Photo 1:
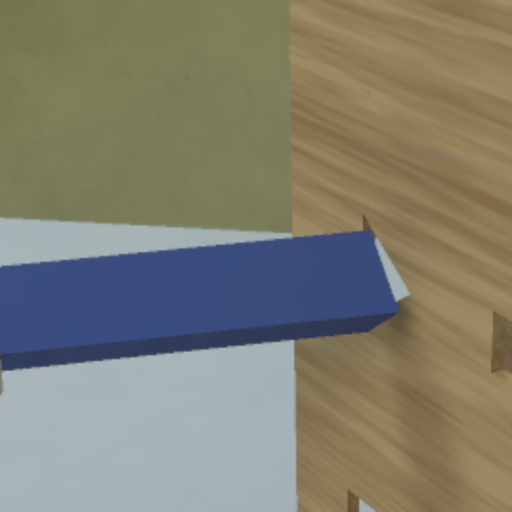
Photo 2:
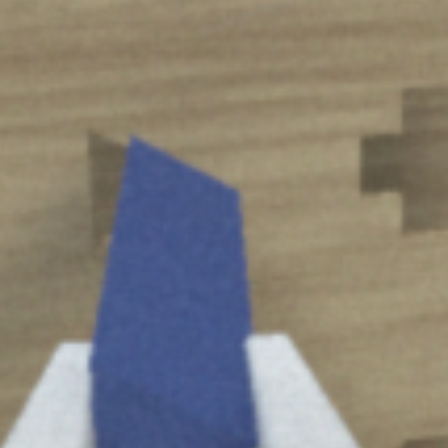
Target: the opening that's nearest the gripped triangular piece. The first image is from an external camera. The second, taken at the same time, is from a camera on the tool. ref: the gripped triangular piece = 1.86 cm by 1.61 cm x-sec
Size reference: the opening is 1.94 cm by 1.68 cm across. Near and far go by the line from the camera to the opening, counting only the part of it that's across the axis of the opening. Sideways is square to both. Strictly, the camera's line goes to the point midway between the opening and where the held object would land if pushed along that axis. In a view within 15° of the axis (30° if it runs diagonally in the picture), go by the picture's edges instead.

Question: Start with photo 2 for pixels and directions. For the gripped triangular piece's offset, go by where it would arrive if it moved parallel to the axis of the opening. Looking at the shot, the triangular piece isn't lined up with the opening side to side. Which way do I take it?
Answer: Left
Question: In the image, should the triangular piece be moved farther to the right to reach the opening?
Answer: No
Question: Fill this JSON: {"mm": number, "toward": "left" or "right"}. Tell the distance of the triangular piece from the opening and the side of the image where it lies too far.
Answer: {"mm": 5, "toward": "right"}
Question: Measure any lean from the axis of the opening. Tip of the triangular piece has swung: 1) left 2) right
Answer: 2
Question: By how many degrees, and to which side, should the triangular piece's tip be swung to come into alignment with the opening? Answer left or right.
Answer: 9 degrees, left
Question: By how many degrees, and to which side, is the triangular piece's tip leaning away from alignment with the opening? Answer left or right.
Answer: 9 degrees, right
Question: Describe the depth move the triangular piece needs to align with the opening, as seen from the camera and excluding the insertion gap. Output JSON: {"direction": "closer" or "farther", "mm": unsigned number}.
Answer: {"direction": "closer", "mm": 3}
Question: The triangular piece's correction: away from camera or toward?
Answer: Toward the camera.
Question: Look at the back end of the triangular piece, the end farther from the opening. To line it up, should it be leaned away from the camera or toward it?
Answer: Away
